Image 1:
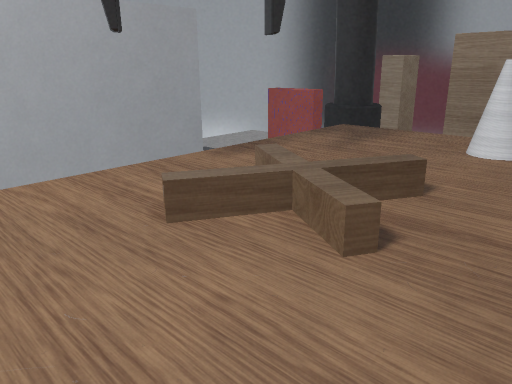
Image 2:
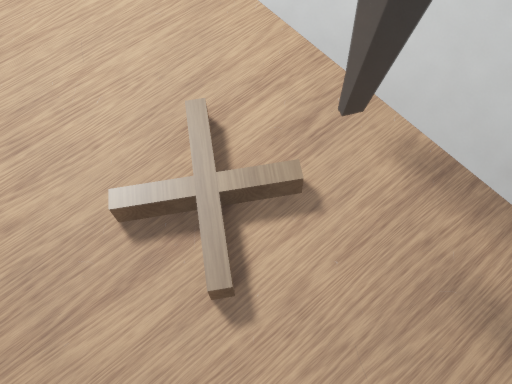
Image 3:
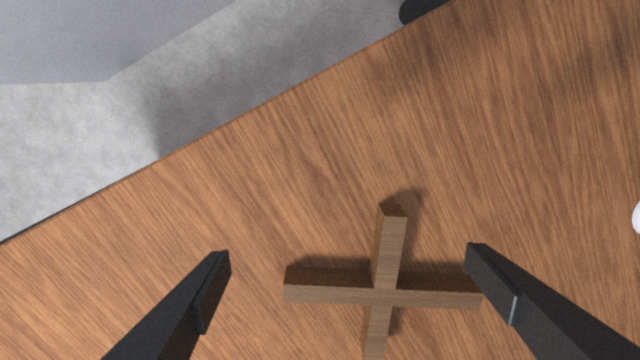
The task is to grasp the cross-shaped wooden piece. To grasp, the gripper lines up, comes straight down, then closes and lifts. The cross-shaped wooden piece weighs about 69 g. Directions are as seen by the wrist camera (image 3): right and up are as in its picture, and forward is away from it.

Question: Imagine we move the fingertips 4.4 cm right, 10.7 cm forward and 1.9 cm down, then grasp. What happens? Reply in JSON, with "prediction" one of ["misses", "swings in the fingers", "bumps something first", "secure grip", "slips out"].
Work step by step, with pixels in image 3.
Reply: Open fingertips: (324, 248) and (453, 244)
Their height above the table: 0.8 cm
Way in: clear.
The fingers overlap it by 1.6 cm from their tips.
Width at the pads: 1.8 cm
Once gripped, the pads press on it head-on.
Weight: about 69 g
Center of mass: (380, 287), 3.7 cm horizontally from the middle of where it's gripped
The pads can hold that.
Answer: {"prediction": "secure grip"}

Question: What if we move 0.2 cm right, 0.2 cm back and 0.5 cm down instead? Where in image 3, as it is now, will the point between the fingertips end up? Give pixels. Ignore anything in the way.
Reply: (351, 269)

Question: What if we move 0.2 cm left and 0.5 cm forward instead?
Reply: (342, 255)

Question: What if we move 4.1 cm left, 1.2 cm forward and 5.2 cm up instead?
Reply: (260, 144)

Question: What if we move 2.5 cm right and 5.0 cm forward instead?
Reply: (380, 236)
